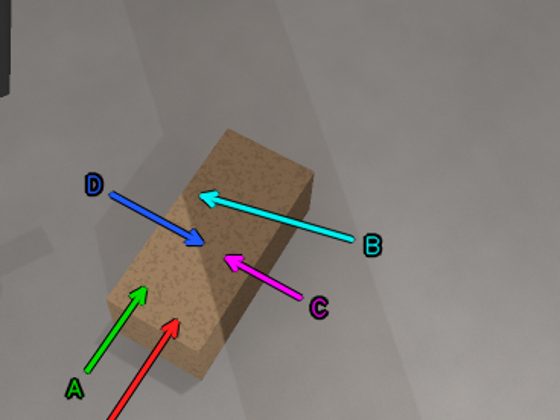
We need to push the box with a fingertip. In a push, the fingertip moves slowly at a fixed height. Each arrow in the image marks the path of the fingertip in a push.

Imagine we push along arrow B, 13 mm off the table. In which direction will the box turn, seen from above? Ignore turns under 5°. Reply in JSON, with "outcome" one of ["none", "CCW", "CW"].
{"outcome": "CCW"}

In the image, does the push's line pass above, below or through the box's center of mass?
Above it

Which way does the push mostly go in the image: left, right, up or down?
left

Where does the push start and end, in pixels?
From (351, 239) to (202, 195)
